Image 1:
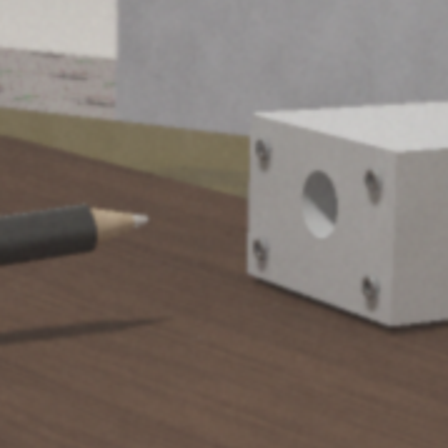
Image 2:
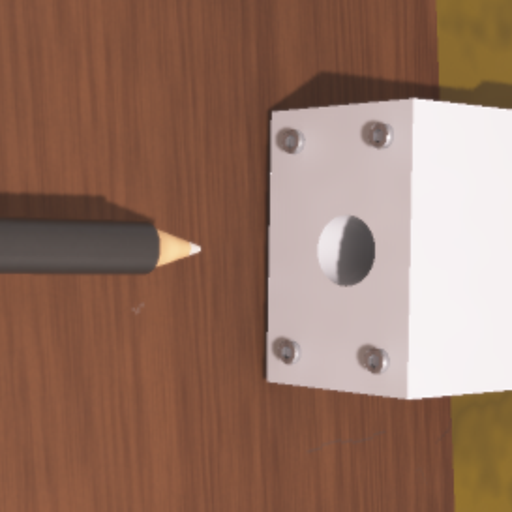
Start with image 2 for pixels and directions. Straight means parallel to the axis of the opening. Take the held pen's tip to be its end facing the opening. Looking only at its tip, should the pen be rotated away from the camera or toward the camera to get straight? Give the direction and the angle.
Away from the camera, 3°
